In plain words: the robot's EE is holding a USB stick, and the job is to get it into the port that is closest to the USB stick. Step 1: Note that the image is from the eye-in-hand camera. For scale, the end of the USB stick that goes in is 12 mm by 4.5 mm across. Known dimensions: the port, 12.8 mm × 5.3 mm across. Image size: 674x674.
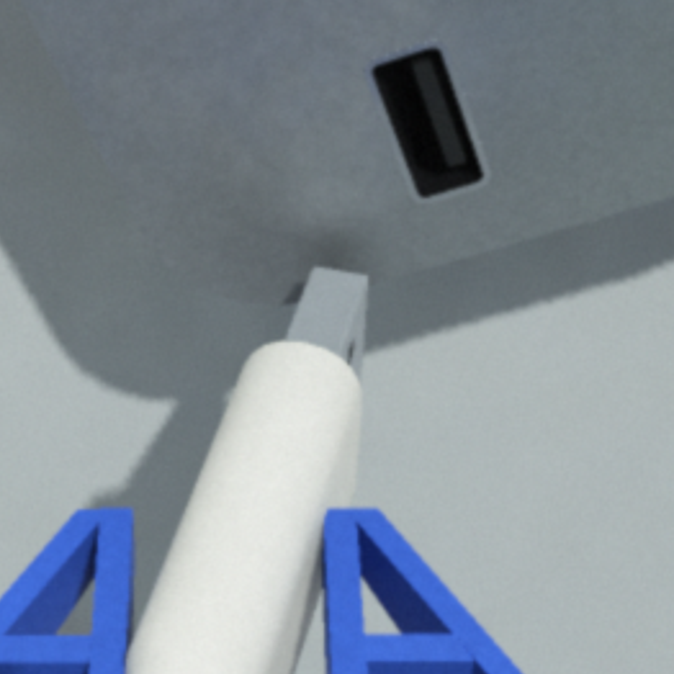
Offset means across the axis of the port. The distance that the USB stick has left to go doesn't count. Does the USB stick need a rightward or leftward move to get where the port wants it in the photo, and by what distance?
Rightward, 8 mm
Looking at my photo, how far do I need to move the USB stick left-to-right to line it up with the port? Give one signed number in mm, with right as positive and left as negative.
+8 mm
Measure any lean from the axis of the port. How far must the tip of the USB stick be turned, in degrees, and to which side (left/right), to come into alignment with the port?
15 degrees, left
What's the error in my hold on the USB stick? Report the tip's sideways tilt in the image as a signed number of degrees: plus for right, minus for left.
15°
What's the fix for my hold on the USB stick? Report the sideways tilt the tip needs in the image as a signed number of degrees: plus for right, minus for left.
-15°
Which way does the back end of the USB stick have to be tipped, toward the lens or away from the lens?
Away from the lens
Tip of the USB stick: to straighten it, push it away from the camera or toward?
Toward
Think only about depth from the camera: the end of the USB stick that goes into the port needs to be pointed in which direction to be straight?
Toward the camera
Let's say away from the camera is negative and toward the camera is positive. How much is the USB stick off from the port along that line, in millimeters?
-16 mm
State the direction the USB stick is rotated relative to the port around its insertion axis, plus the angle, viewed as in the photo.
clockwise, 21°
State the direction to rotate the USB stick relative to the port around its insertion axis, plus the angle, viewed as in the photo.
counterclockwise, 21°
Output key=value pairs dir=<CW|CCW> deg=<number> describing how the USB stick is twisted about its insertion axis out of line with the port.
dir=CW deg=21
